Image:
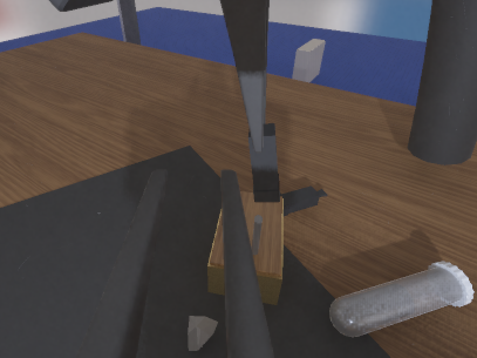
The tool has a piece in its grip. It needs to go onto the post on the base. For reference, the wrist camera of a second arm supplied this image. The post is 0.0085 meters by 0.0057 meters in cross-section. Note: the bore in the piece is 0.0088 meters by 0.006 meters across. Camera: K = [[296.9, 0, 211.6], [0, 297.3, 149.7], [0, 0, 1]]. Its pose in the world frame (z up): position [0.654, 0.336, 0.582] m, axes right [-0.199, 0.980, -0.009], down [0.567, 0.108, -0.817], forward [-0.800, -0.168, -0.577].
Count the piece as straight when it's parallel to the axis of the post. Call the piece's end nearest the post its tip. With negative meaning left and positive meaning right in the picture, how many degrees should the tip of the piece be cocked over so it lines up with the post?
-9.5°
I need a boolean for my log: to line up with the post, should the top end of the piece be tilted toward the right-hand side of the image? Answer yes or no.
yes
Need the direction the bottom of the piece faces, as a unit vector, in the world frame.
[0.05, 0.16, -0.99]
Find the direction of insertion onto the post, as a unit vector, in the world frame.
[0.00, 0.00, -1.00]
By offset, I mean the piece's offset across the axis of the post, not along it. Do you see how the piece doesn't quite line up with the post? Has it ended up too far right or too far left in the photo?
It's ended up too far right.
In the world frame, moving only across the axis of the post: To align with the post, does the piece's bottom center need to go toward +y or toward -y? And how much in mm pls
-y, 4 mm
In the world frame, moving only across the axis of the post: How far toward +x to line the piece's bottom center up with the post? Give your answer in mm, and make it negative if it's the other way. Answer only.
0
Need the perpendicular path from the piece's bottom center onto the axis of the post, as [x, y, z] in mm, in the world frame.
[0.0, -3.8, 0.0]
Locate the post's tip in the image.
[258, 218]
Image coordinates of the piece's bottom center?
[267, 193]
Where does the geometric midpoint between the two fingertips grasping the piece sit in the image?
[260, 141]
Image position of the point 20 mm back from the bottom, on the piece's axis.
[265, 168]
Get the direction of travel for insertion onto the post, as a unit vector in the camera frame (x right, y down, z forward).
[0.01, 0.82, 0.58]
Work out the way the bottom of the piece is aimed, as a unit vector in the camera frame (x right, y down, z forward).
[0.16, 0.85, 0.50]
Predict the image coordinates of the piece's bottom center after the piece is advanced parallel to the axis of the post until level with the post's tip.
[263, 219]
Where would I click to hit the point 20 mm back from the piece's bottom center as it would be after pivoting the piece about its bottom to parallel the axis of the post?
[270, 170]
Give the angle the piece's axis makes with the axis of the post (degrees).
9.9 deg
